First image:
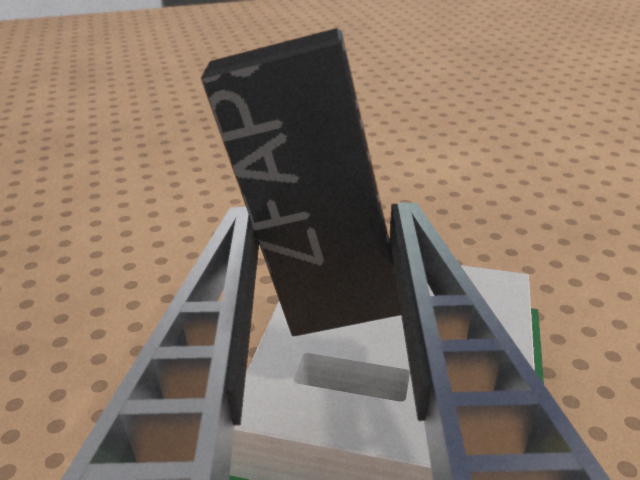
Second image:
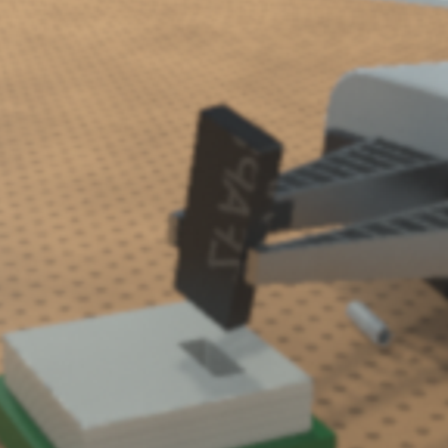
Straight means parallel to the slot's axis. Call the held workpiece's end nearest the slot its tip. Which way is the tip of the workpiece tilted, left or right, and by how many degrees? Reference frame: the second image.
Left, 7 degrees

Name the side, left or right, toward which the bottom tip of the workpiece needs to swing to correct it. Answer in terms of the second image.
right

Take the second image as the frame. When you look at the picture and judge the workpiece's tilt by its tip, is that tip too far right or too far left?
The tip is too far left.

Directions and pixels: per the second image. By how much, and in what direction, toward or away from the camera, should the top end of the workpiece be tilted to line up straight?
13° away from the camera

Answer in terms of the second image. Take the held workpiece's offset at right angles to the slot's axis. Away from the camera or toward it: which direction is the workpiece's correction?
Away from the camera.

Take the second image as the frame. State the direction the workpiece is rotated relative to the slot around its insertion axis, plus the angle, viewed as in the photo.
counterclockwise, 14°

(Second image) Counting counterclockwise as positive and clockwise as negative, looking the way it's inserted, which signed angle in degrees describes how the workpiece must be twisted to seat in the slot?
-14°

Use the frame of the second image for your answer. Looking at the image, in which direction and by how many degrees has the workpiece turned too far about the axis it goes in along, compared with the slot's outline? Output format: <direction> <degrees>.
counterclockwise 14
